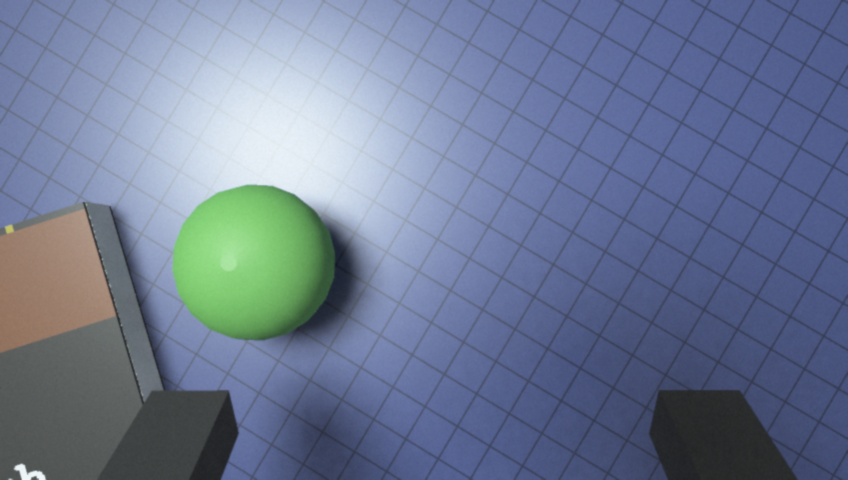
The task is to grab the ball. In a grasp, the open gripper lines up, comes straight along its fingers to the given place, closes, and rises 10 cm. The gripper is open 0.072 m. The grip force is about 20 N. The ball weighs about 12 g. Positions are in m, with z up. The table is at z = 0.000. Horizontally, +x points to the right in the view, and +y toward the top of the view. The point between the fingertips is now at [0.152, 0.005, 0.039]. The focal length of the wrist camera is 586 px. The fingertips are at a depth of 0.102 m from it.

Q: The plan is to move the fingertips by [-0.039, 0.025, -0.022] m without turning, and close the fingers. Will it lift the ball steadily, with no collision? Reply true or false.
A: true

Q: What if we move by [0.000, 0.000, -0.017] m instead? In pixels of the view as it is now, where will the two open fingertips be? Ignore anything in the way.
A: [265, 384] and [620, 383]
